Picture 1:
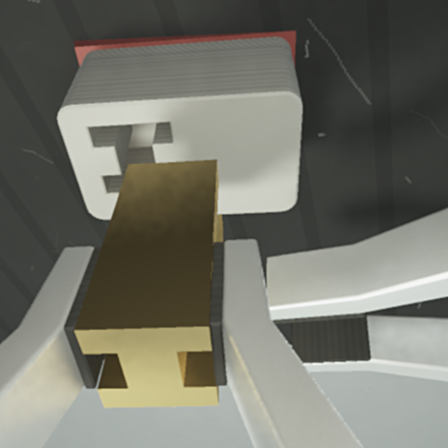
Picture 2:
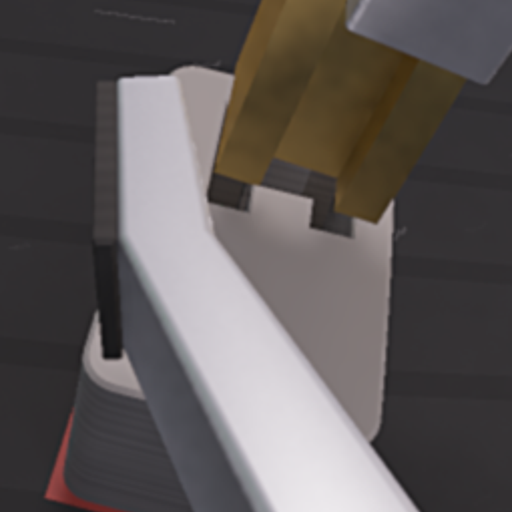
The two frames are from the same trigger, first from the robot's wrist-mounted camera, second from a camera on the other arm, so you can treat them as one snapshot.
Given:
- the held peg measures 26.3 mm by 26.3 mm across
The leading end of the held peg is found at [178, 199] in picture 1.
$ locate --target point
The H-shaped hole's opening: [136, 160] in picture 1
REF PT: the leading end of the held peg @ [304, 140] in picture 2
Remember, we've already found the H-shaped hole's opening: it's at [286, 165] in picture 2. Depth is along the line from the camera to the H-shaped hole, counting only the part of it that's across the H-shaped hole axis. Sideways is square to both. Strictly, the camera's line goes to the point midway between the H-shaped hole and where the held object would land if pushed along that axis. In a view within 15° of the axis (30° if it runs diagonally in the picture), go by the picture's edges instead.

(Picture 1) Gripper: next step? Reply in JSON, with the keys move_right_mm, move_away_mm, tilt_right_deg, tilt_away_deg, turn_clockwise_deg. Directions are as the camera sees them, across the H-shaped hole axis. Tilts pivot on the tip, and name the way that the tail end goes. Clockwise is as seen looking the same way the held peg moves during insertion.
{"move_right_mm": -15.4, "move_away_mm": 3.9, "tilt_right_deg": 2, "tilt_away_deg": 6, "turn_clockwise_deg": 0}
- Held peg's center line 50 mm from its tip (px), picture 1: [159, 317]
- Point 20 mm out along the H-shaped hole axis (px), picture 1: [128, 197]
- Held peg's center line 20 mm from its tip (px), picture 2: [350, 46]
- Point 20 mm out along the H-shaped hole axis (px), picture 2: [314, 85]
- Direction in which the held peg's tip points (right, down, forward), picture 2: [-0.18, 0.68, 0.71]
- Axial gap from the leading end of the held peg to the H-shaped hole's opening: 0.021 m
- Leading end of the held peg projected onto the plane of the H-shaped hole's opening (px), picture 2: [273, 226]
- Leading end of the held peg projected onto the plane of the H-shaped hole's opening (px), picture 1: [182, 160]
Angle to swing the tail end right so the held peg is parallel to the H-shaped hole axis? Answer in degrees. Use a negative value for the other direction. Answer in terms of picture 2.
-6
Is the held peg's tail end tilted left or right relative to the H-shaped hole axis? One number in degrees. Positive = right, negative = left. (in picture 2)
+6
